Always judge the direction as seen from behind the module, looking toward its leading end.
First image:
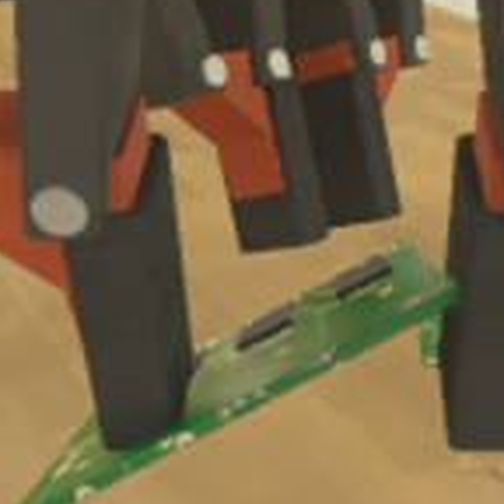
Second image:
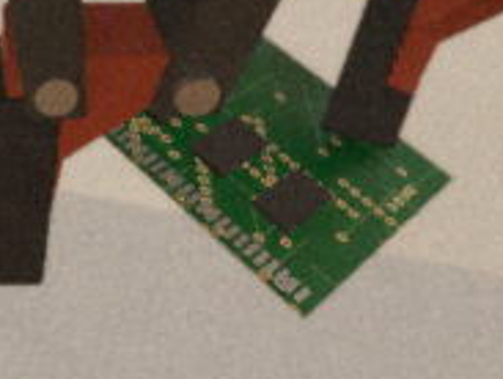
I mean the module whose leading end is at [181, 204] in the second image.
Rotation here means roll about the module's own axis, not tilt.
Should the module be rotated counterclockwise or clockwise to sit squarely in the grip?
clockwise
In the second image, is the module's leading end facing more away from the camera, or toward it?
toward
